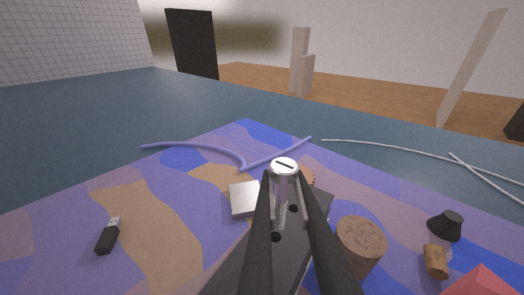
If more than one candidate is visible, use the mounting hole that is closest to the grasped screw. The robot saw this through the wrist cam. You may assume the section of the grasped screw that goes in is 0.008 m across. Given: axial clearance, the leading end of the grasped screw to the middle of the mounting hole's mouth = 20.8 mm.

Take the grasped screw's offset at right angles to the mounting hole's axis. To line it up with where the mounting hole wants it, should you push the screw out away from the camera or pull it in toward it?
Push out
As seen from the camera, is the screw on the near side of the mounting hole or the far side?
near
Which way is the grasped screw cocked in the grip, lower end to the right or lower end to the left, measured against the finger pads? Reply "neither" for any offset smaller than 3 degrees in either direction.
neither
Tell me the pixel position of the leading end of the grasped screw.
(278, 226)
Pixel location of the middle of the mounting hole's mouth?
(275, 236)
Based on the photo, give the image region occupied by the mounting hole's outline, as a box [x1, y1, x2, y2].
[269, 231, 281, 242]
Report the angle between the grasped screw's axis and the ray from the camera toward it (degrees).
36 degrees
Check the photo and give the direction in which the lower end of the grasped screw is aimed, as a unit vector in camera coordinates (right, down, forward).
[-0.02, 0.85, 0.53]
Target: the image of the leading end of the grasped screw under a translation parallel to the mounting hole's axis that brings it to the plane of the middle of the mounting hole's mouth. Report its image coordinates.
(276, 244)
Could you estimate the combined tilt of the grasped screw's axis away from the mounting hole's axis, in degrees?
1 degree
